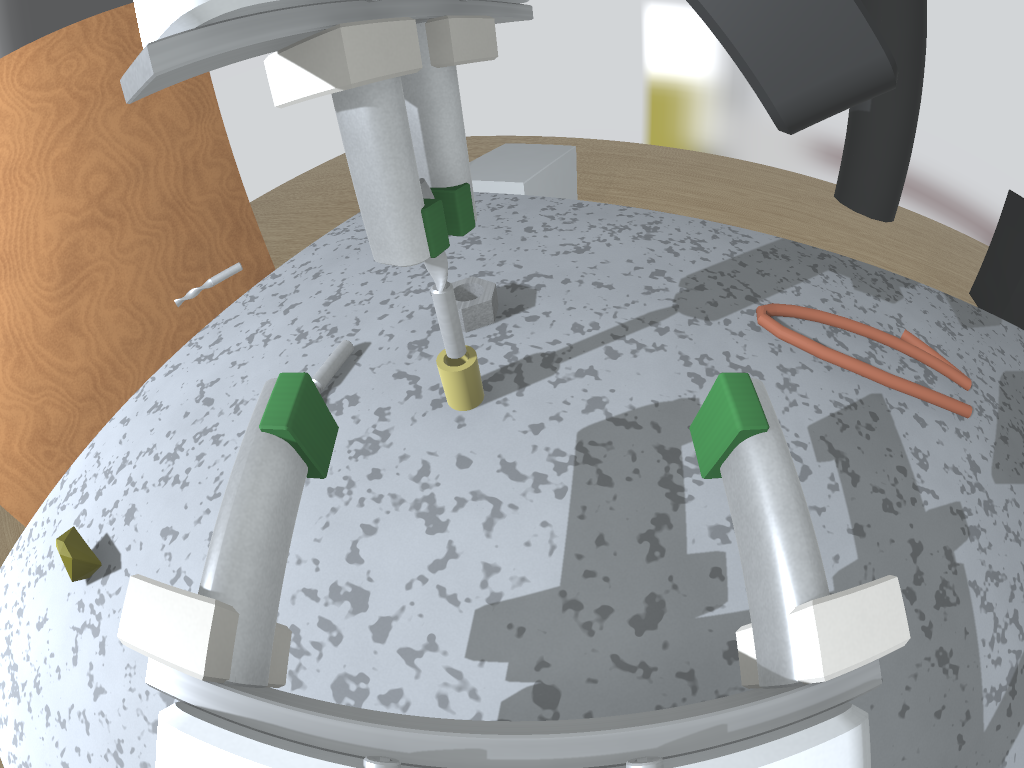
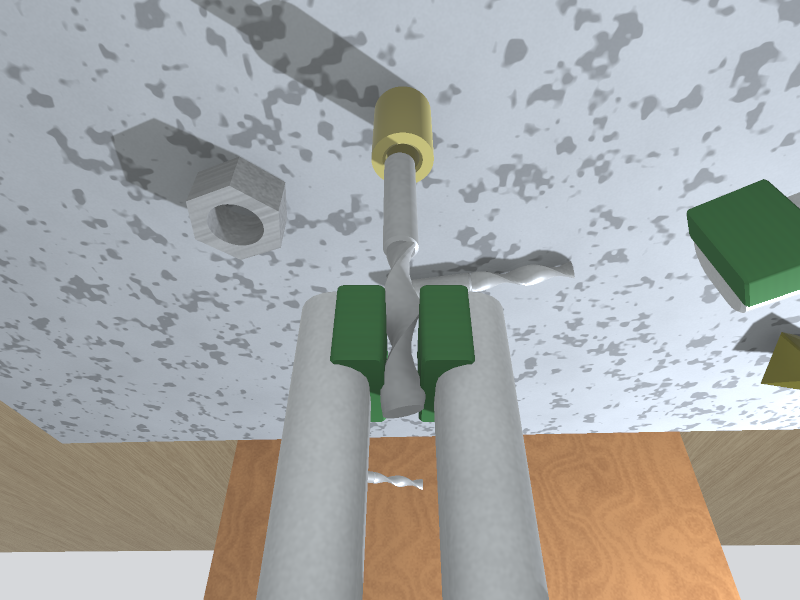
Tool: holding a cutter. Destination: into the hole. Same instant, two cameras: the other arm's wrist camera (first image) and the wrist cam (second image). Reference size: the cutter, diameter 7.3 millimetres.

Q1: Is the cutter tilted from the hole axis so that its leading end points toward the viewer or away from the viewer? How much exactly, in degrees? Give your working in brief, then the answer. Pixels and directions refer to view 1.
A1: Leading end at x=456, y=353
30 mm back along its center line: x=440, y=283
If it were straight, that would be at x=441, y=283
The difference has a component of 0.4 px toward the viewer
At about 1.51 px/mm, that's 0.4 / 1.51 = 0.3 mm
Its rear end leans asin(0.3 / 30) = 1° that way, so its leading end points away from the viewer
Final answer: away, 1°
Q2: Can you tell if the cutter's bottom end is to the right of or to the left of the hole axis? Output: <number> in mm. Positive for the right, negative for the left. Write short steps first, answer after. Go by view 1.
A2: Leading end at x=456, y=353, hole at x=456, y=357
Gap along the axis ≈ 1.5 mm
Pushed straight in, it lands at x=457, y=356
Its miss has a component of 1.4 px to the right
Scale that way ≈ 2.73 px/mm
Offset = 1.4 / 2.73 = 0.5 mm
Final answer: 0.5
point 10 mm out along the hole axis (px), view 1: x=451, y=336
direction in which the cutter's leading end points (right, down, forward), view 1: [0.09, 0.70, 0.71]
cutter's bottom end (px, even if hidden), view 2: x=399, y=163
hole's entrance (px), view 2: x=402, y=160
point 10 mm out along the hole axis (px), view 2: x=402, y=186
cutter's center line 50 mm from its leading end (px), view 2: x=402, y=335
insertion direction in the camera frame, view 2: [0.00, -0.78, 0.63]
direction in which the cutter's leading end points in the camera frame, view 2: [-0.01, -0.78, 0.63]
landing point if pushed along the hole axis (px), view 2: x=399, y=160
